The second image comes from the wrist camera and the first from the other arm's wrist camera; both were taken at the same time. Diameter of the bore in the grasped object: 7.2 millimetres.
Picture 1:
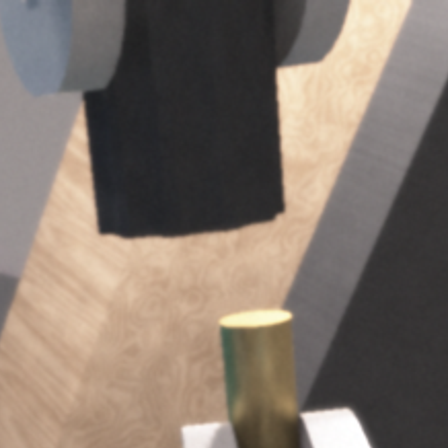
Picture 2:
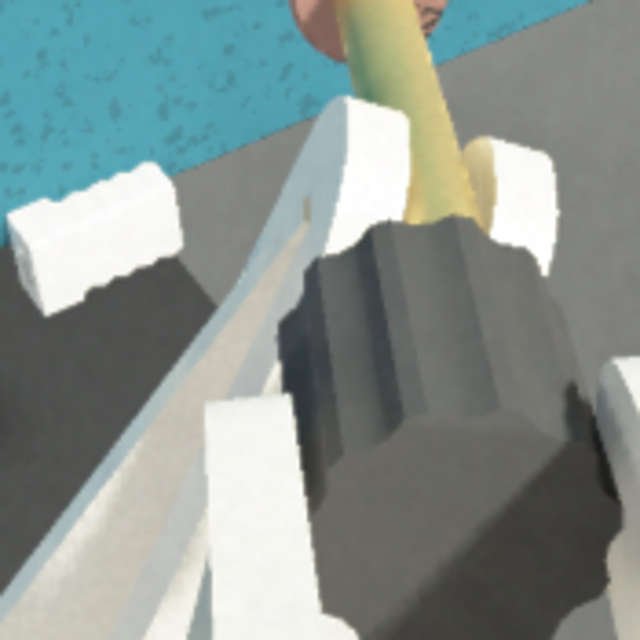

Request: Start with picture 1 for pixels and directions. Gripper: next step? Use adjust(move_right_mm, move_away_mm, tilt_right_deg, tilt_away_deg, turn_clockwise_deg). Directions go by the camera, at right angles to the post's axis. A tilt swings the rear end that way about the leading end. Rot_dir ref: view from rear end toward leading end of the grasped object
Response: adjust(5.3, -2.3, 0, 2, 0)
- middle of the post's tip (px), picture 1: (255, 318)
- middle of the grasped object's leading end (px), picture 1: (190, 221)
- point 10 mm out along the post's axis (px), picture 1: (246, 212)
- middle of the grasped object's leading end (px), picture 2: (419, 339)
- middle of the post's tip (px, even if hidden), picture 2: (459, 321)
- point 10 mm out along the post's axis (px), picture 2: (480, 398)
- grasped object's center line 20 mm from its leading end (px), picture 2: (458, 533)
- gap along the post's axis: 10 mm
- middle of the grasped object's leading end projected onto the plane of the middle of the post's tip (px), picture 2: (402, 268)
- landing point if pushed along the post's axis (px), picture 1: (200, 319)
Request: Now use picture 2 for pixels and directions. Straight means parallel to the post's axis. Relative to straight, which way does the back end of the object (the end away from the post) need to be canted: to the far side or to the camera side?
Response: Camera side
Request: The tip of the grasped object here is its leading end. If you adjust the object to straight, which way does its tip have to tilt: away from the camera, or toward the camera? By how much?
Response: Away from the camera, 2 degrees
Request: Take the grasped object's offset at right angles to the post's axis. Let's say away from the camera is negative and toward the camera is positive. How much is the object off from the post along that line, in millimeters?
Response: +5 mm
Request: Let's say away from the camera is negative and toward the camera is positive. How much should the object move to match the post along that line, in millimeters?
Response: -5 mm
